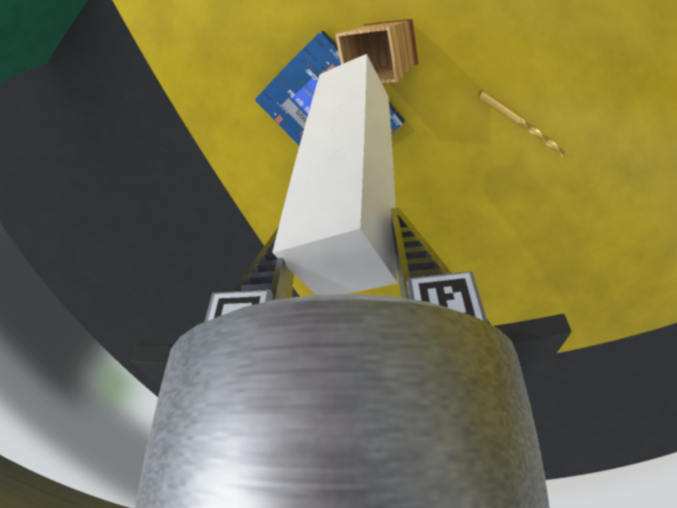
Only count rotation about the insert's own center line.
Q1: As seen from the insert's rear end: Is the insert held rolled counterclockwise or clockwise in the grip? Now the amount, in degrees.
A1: 19.9 deg counterclockwise

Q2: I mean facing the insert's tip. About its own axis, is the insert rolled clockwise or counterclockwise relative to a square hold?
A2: clockwise
